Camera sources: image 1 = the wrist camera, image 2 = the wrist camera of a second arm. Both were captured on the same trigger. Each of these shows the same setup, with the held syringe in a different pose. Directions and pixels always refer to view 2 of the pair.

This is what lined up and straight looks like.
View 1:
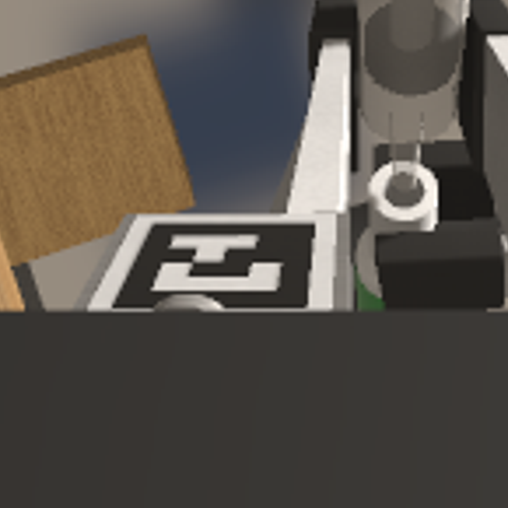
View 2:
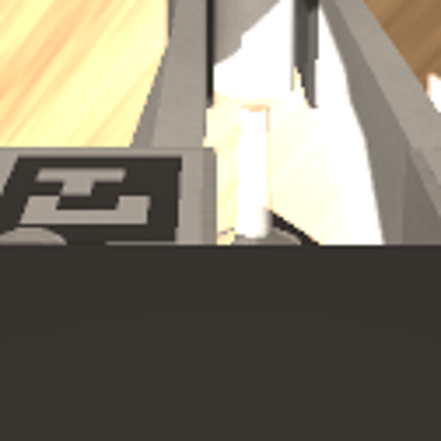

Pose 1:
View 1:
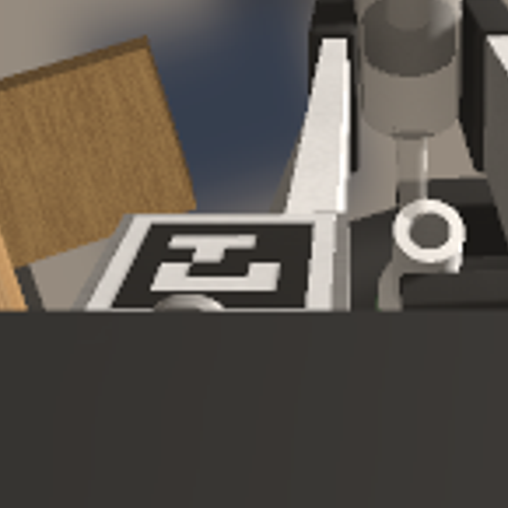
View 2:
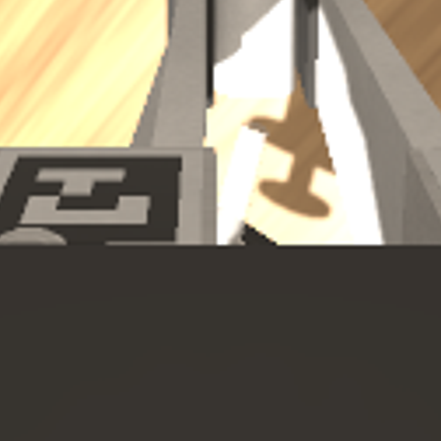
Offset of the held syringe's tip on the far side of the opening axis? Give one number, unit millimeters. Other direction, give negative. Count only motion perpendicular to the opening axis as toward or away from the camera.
3.4
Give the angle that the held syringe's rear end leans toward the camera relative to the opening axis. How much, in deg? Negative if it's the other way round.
-1
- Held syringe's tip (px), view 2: [255, 126]
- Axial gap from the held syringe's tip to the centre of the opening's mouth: 7.8 mm

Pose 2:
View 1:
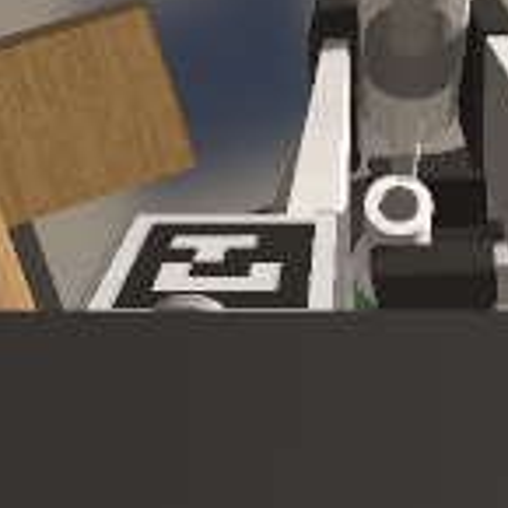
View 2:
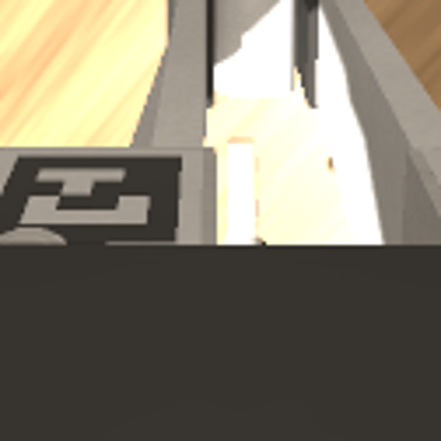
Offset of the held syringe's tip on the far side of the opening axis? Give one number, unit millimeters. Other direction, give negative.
-1.0
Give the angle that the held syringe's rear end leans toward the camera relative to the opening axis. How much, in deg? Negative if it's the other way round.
0
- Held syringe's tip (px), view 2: [241, 140]
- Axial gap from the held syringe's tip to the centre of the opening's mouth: 8.8 mm

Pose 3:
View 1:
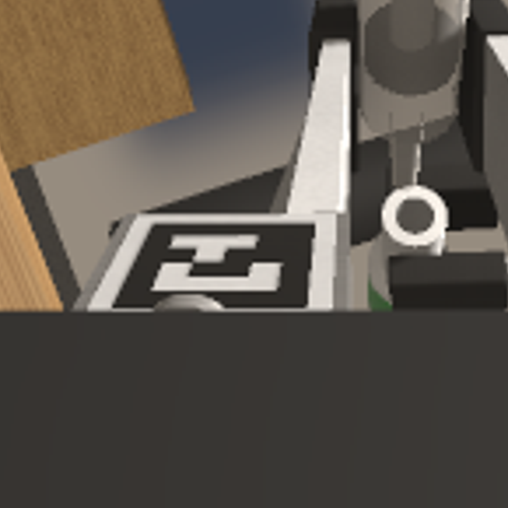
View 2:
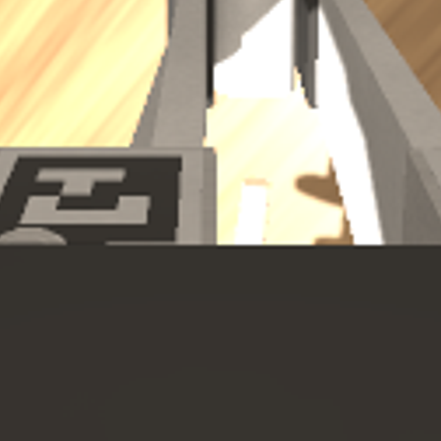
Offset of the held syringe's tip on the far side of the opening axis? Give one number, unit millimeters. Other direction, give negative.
2.8
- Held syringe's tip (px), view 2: [257, 182]
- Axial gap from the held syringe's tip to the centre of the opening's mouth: 17.5 mm
